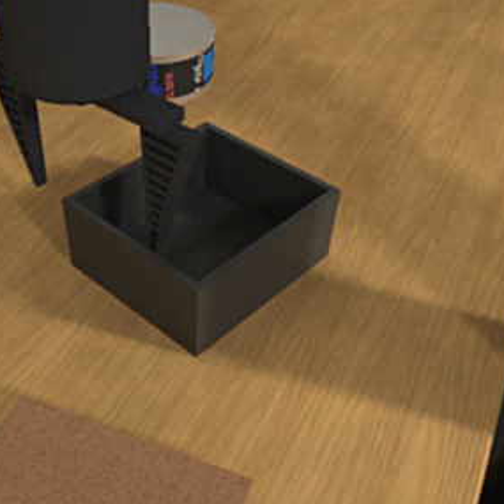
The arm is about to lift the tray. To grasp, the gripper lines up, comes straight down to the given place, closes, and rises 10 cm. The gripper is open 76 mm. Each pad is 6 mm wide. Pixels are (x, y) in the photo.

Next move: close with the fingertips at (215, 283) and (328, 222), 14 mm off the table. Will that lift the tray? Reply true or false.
true
